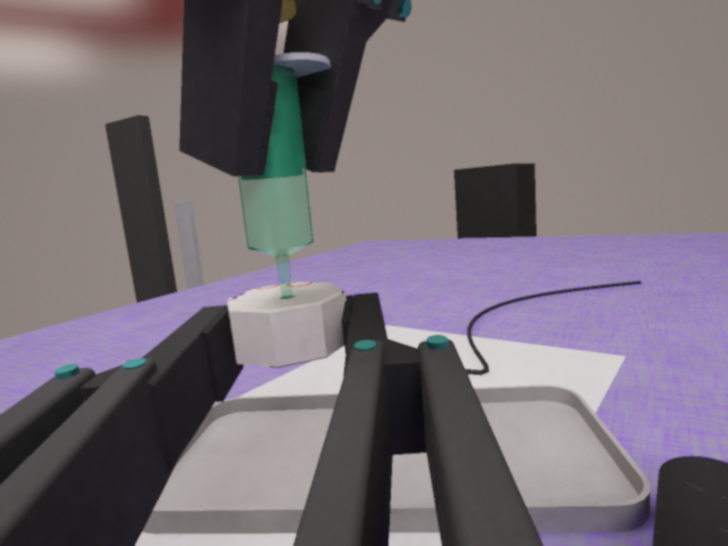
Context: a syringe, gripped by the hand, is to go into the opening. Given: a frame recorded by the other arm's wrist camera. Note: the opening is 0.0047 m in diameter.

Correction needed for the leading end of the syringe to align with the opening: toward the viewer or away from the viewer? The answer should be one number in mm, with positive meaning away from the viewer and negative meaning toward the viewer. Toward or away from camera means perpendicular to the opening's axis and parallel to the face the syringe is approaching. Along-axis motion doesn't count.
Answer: 0.2
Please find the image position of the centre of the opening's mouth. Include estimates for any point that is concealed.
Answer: x=287, y=297
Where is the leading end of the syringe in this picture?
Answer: x=287, y=296
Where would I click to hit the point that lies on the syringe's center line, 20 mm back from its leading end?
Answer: x=278, y=228
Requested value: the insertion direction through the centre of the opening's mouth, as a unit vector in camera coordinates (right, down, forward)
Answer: [0.09, 0.98, 0.19]
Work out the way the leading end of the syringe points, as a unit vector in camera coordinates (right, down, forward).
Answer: [0.09, 0.98, 0.18]
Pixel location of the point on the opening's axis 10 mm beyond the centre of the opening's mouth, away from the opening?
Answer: x=283, y=263
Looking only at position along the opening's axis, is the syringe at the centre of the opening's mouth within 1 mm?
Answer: Yes
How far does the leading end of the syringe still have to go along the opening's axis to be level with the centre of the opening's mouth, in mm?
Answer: 0.2 mm
